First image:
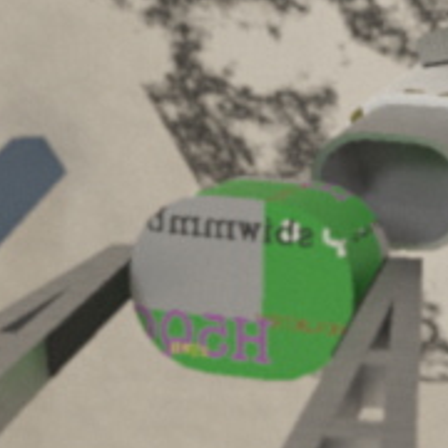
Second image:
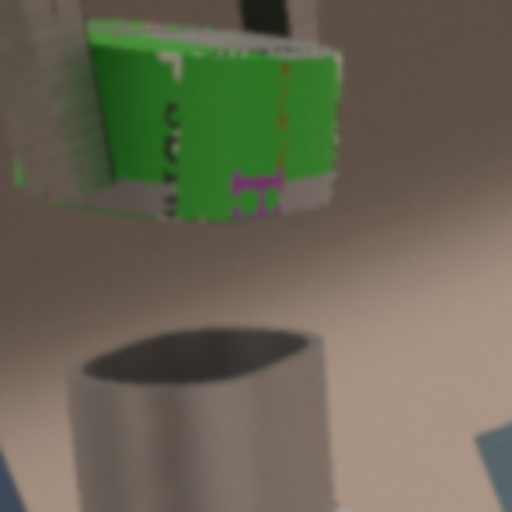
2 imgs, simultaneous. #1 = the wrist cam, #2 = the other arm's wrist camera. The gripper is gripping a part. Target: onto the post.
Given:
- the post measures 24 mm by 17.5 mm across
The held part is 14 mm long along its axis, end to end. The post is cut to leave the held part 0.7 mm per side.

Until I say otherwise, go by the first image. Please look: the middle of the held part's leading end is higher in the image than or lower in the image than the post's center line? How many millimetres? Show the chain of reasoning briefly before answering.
Leading end at (286, 261), post at (390, 192)
Gap along the axis ≈ 12.2 mm
Pushed straight on, it lands at (320, 230)
Its miss has a component of 42.1 px down in the image
Scale that way ≈ 6.56 px/mm
Offset = 42.1 / 6.56 = 6.4 mm
Answer: Lower, 6.4 mm
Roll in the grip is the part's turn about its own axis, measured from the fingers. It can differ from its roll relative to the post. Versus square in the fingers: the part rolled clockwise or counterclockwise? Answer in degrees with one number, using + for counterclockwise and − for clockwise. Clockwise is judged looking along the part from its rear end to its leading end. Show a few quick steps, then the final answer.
Across its leading end, its midline runs from (284, 343) to (288, 177)
Square in the fingers, that would run from (286, 343) to (287, 177)
So it's rolled about 1° clockwise
Answer: -1
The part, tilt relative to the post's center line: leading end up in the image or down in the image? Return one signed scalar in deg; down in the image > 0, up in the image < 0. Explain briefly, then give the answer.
Leading end at (286, 261)
10 mm back along its center line: (252, 281)
If it were straight, that would be at (255, 289)
The difference has a component of 8.3 px up in the image
At about 7.28 px/mm, that's 8.3 / 7.28 = 1.1 mm
Its rear end leans asin(1.1 / 10) = 6° that way, so its leading end points down in the image
Answer: 6
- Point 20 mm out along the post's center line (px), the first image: (340, 241)
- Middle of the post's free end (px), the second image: (199, 354)
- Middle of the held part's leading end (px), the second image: (183, 192)
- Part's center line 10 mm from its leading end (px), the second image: (186, 79)
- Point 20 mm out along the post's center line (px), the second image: (177, 118)
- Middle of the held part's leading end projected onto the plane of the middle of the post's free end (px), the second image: (195, 324)
